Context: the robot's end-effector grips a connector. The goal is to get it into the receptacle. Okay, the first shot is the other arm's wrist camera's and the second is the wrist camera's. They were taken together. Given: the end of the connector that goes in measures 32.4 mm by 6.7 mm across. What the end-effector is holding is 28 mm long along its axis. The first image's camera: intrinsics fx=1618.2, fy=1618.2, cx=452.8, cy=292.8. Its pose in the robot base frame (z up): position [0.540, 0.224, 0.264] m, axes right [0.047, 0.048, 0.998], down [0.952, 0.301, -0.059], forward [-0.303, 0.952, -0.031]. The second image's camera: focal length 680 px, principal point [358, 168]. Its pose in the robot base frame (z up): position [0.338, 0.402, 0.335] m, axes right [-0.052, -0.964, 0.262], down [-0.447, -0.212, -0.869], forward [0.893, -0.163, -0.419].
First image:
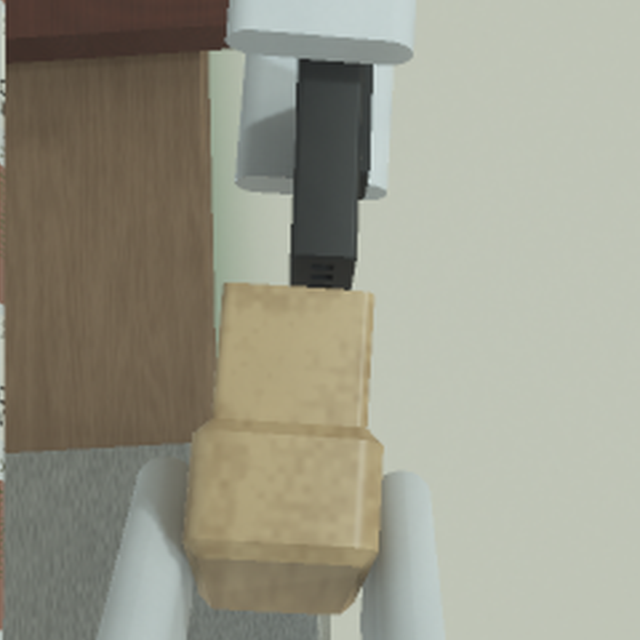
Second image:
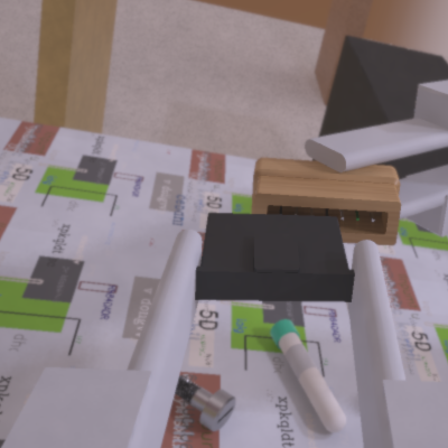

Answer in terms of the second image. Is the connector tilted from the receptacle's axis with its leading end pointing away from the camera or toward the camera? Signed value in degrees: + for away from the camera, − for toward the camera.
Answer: -2
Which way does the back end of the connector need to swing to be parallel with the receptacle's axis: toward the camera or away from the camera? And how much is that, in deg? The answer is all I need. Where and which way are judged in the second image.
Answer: toward, 2°
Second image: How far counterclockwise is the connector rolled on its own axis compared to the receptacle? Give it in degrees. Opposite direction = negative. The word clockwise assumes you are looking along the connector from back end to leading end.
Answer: 0
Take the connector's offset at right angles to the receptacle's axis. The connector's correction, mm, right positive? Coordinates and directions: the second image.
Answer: 14.1 mm
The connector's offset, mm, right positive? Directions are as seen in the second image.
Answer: -14.1 mm
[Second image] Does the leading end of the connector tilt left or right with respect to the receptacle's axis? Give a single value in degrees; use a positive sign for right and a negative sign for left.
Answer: -4
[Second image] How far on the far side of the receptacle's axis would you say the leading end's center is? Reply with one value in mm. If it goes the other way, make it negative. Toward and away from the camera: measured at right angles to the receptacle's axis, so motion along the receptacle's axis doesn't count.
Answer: -3.2
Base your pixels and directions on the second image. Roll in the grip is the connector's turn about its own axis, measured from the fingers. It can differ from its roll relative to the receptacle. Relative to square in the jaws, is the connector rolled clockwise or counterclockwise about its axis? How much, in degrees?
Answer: 0°
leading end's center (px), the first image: [319, 296]
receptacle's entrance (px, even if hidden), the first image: [295, 345]
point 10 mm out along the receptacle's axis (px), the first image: [301, 249]
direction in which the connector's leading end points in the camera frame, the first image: [-0.02, 0.97, -0.24]
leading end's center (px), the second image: [273, 225]
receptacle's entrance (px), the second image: [327, 220]
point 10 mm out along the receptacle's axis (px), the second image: [328, 237]
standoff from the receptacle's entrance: 9.7 mm
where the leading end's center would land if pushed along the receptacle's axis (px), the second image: [274, 209]
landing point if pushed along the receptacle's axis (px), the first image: [313, 381]
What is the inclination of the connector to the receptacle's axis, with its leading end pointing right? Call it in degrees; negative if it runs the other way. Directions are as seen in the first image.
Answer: +1
